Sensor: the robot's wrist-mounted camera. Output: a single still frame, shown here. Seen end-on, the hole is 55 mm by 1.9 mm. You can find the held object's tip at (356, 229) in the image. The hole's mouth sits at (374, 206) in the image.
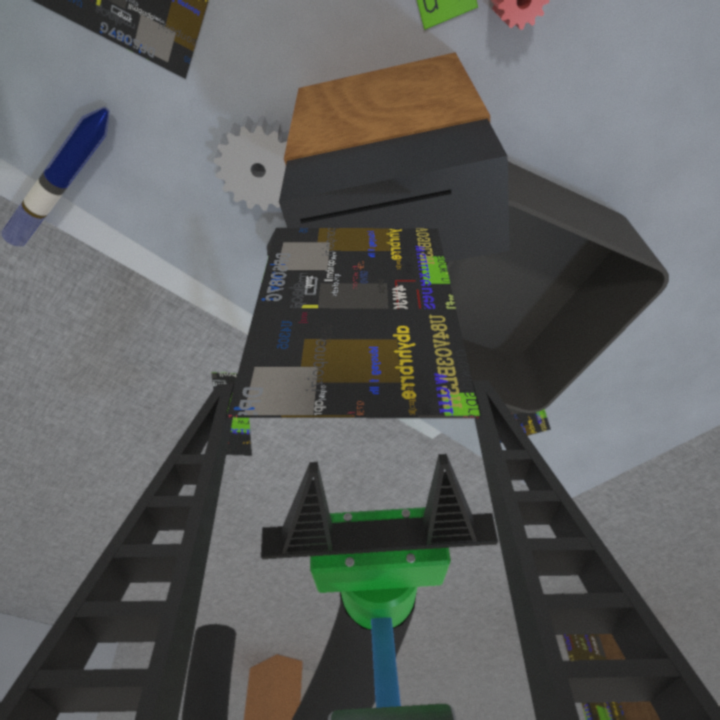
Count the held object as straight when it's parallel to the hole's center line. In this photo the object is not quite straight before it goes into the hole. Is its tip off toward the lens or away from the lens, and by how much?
Away from the lens, 2°

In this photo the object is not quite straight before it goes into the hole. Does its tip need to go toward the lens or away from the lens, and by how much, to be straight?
Toward the lens, 2°

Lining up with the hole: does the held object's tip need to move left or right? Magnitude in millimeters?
right, 6.5 mm

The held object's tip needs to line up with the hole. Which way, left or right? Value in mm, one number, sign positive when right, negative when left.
6.5

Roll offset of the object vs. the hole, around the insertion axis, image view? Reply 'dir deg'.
cw 12

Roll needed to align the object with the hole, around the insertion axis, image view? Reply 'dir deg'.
ccw 12

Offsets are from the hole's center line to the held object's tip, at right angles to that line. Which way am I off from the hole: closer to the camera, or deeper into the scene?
Closer to the camera.

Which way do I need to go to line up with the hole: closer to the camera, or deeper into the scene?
Deeper into the scene.

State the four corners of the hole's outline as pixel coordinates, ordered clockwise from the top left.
(300, 218), (450, 189), (450, 194), (302, 223)

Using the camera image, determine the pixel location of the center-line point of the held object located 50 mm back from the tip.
(355, 317)

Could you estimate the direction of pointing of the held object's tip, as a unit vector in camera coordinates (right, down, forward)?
[0.01, -0.65, 0.76]

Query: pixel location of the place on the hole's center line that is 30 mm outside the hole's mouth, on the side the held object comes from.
(378, 251)

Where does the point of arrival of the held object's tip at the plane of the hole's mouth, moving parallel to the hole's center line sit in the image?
(356, 204)

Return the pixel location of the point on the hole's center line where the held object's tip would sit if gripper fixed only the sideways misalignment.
(376, 231)

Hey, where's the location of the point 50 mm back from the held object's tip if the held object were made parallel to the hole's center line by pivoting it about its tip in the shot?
(359, 323)

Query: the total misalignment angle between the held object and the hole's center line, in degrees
3 degrees

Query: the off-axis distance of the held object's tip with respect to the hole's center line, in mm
6.6 mm
